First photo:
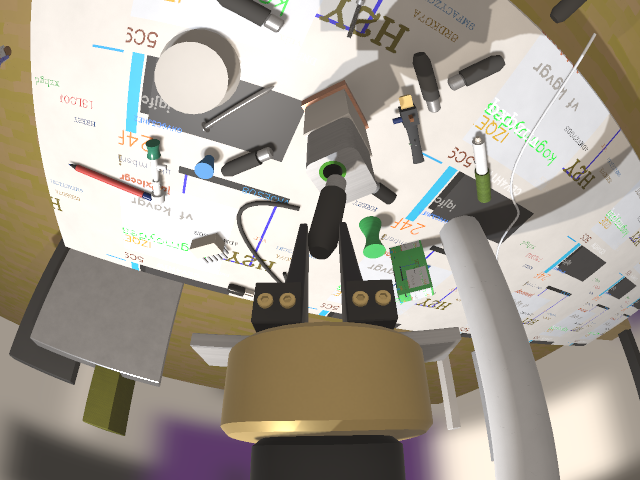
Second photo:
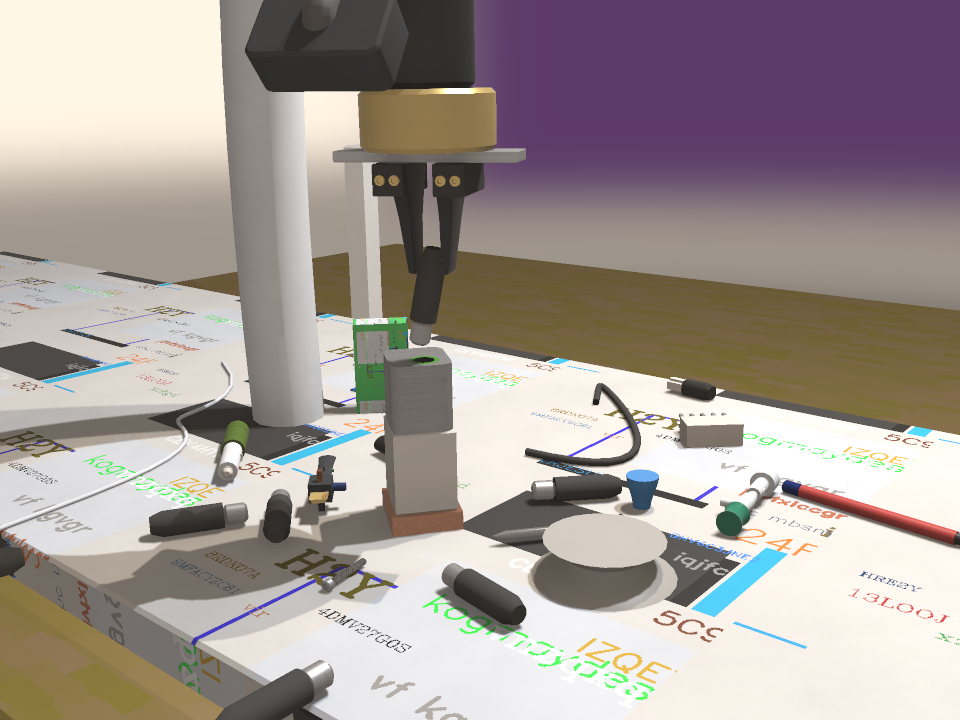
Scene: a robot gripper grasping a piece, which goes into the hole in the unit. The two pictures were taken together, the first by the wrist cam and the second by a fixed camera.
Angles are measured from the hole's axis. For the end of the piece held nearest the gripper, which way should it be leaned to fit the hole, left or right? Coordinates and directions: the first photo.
right
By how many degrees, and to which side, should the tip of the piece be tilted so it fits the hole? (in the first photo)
11.2° to the left
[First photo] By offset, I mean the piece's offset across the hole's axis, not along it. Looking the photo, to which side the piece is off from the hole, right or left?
Right
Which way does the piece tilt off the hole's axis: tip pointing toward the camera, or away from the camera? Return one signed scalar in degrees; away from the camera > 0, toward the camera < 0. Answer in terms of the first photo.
-0.1
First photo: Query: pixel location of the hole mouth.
(332, 172)
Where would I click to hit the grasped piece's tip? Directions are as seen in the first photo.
(337, 180)
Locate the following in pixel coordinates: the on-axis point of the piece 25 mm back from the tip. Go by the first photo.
(330, 208)
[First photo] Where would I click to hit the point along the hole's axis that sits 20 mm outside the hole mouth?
(333, 192)
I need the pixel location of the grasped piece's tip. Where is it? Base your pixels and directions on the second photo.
(419, 343)
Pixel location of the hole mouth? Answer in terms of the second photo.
(423, 359)
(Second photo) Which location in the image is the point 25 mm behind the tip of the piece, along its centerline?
(426, 301)
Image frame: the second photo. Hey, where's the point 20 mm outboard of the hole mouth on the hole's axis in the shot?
(422, 326)
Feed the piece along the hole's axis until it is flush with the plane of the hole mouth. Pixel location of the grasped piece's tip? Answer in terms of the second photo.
(419, 360)
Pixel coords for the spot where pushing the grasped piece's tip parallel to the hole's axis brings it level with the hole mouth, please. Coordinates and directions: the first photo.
(336, 170)
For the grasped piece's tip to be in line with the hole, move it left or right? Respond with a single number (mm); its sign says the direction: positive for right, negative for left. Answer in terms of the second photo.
2.4
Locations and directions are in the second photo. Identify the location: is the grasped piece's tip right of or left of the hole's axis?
Left
